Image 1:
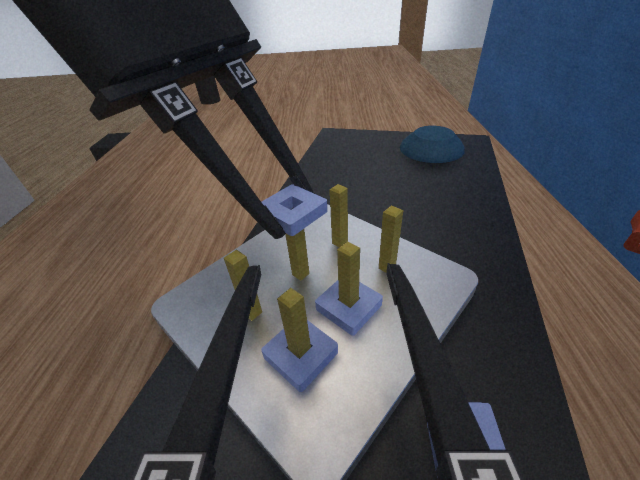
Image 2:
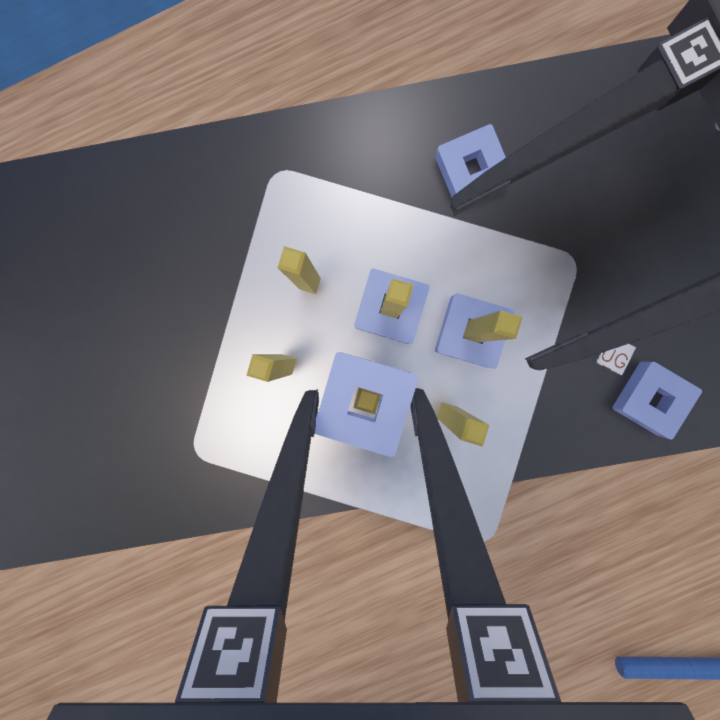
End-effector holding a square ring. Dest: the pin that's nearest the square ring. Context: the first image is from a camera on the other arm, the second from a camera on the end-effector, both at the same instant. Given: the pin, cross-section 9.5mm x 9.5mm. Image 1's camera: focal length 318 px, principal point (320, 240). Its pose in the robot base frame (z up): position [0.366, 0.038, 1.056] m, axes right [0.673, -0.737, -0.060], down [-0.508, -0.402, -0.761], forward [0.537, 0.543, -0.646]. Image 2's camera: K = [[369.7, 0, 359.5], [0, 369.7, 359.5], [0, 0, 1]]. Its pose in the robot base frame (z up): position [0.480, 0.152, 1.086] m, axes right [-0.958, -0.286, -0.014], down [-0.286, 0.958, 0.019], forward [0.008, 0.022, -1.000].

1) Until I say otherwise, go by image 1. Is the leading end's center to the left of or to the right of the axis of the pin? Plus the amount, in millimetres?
Right, 0.5 mm
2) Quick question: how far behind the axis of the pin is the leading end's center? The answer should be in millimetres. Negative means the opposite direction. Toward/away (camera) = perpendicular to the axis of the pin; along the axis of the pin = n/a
+0.7
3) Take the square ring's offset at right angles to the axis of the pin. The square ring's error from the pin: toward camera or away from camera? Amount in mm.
Away from camera, 0.7 mm.
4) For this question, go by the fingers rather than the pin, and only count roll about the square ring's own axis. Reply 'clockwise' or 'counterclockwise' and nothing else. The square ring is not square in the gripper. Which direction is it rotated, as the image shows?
clockwise
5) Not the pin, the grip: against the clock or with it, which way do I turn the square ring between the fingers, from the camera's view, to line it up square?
against
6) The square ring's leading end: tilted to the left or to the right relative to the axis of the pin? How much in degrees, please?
Right, 0.1°
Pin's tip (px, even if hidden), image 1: (292, 217)
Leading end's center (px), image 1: (293, 214)
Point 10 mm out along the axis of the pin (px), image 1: (290, 204)
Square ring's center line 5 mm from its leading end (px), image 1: (292, 208)
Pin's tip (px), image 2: (367, 400)
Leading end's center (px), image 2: (365, 401)
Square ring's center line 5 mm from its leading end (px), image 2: (365, 403)
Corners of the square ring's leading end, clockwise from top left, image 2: (337, 350), (415, 374), (392, 451), (314, 428)
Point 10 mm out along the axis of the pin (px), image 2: (367, 404)
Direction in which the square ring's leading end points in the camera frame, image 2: [0.01, -0.02, 1.00]
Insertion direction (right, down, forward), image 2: [0.01, -0.02, 1.00]
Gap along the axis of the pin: 1.7 mm
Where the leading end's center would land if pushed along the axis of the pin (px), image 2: (365, 400)
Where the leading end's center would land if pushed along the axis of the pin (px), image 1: (293, 216)
